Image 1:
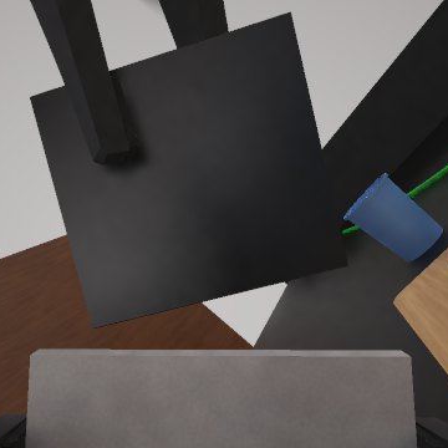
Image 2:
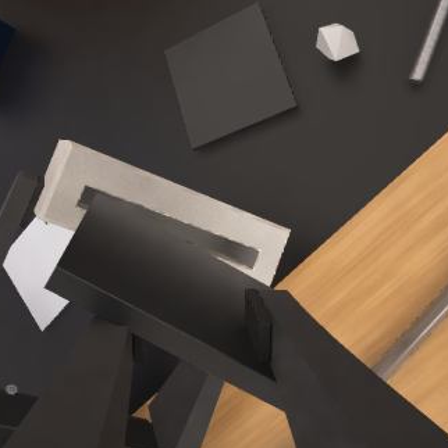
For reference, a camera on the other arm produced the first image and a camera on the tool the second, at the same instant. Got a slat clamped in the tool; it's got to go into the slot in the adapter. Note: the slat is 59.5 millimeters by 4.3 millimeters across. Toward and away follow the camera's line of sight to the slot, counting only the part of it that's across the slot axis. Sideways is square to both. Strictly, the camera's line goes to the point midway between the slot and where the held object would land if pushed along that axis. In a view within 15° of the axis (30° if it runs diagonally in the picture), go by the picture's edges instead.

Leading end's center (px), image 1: (215, 298)
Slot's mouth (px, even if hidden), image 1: (215, 350)
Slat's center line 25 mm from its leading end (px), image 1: (189, 192)
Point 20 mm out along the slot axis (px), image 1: (214, 267)
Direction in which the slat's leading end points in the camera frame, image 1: [0.25, 0.97, 0.07]
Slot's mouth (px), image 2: (175, 230)
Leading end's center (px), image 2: (186, 249)
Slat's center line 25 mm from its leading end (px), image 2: (195, 286)
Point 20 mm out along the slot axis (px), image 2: (202, 245)
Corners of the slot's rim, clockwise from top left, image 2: (85, 185), (260, 251), (253, 269), (77, 207)
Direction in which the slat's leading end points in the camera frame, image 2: [-0.02, -0.17, 0.99]
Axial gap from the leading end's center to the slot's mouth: 12.0 mm
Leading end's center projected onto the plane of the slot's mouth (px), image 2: (172, 240)
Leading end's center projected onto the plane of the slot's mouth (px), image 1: (216, 350)

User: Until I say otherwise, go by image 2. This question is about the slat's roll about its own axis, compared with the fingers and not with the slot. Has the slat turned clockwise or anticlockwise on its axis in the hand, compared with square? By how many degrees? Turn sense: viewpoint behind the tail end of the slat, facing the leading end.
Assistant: 30° clockwise

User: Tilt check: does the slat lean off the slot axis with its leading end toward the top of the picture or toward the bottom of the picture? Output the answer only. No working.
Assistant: Up

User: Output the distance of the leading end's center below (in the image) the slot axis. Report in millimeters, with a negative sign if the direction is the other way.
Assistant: +3.1

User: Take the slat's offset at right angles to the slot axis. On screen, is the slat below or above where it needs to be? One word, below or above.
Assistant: below

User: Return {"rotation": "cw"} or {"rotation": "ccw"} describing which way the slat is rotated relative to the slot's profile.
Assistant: {"rotation": "cw"}

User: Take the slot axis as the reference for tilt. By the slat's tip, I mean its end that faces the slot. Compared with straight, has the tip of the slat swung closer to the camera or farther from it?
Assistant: farther

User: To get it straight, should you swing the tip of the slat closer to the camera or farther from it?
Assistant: closer
